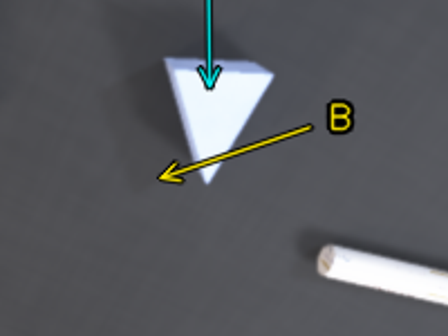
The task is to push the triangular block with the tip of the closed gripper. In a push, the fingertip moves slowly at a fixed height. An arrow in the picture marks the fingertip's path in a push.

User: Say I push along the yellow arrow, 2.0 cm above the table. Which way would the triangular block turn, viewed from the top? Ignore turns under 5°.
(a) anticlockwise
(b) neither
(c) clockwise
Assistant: c
